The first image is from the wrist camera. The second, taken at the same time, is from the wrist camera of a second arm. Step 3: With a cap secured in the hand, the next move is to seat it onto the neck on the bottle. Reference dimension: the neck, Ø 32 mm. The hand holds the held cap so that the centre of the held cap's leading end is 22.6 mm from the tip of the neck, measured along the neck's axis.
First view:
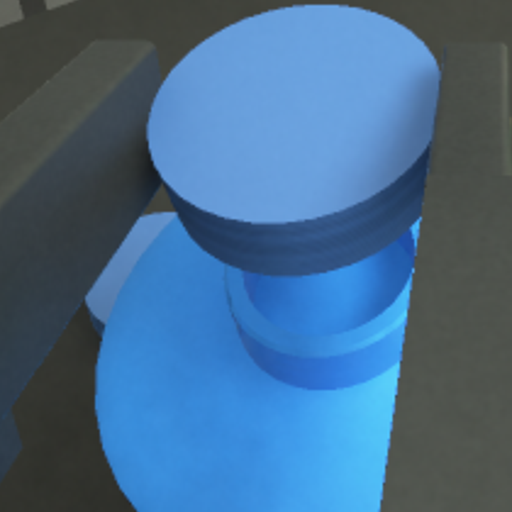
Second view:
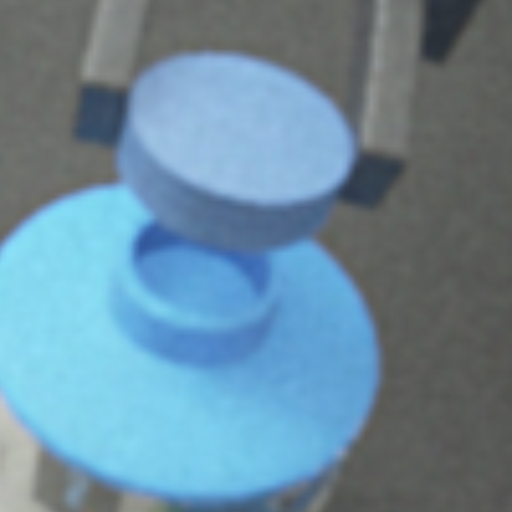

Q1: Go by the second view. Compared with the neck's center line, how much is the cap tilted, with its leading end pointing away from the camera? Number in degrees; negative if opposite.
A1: -1

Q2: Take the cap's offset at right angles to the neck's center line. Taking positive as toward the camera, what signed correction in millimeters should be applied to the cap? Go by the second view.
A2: -1.0 mm

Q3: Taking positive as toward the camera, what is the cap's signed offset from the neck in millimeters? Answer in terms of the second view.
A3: +1.0 mm
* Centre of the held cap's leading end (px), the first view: (312, 156)
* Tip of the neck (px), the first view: (330, 255)
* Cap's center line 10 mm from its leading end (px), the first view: (301, 107)
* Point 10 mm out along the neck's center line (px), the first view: (323, 216)
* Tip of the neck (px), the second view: (201, 261)
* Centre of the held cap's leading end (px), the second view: (226, 175)
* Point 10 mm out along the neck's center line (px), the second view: (211, 223)
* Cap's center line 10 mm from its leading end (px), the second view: (240, 131)
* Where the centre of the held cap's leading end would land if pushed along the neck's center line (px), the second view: (201, 266)
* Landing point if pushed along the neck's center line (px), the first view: (329, 249)
